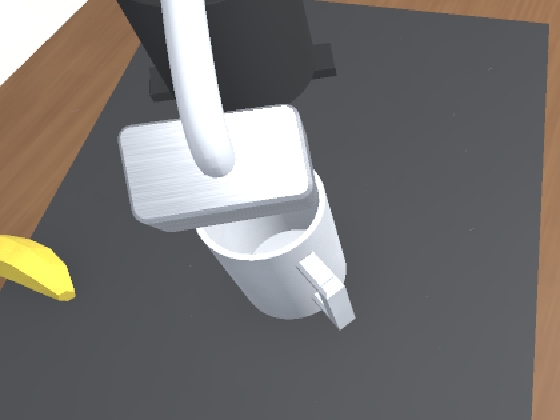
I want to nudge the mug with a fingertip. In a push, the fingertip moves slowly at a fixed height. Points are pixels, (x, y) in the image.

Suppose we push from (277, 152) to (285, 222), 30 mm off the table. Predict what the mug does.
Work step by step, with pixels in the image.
In the image, it goes mostly down.
The center of mass is at (287, 252). Projected to the push's height, it's at (289, 256).
The push's line passes through the center of mass.
Pushing down, through the center of mass, slides it with almost no turn.
Answer: It slides along with almost no turn.
